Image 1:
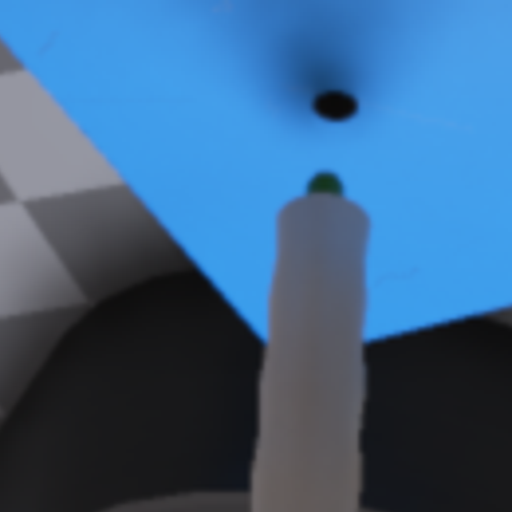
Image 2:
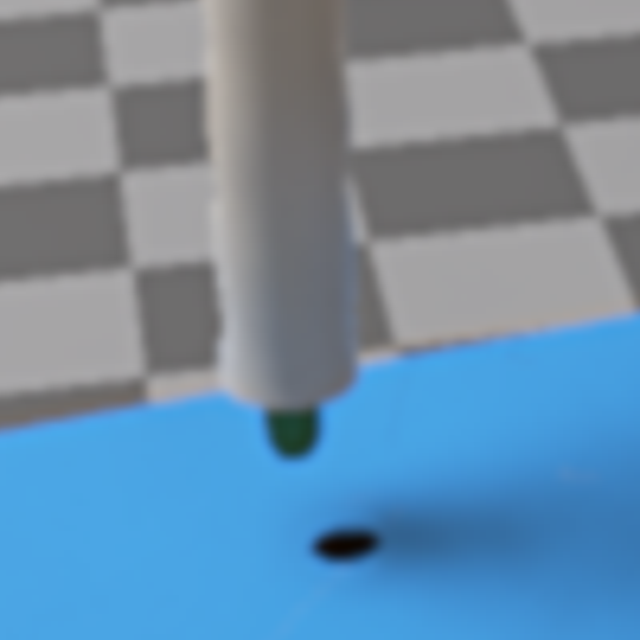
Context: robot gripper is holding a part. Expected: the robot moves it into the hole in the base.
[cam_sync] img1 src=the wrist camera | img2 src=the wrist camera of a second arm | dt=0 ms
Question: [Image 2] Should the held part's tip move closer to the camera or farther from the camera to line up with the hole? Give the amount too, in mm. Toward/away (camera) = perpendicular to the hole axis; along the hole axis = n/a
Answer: Closer, 1 mm

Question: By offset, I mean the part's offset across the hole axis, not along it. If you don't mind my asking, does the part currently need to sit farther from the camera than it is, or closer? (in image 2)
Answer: closer

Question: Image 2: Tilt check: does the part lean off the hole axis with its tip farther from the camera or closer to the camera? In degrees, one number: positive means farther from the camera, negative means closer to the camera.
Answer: 0

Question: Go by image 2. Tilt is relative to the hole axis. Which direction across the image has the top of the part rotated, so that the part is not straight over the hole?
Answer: Right

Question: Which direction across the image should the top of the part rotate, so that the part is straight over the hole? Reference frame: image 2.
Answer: Left
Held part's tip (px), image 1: (326, 179)
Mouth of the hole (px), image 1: (335, 106)
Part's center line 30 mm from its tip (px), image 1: (306, 474)
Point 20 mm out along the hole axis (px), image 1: (325, 289)
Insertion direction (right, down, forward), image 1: [0.00, -0.72, 0.69]
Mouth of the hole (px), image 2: (345, 545)
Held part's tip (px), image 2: (294, 451)
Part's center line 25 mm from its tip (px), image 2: (277, 71)
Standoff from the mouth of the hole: 6 mm
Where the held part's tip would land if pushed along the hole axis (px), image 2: (301, 538)
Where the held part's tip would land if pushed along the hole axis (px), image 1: (329, 126)

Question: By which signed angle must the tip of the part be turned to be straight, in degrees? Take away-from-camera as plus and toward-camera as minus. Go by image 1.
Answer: -2°

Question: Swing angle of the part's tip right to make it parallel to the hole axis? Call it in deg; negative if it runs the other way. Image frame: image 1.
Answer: 0
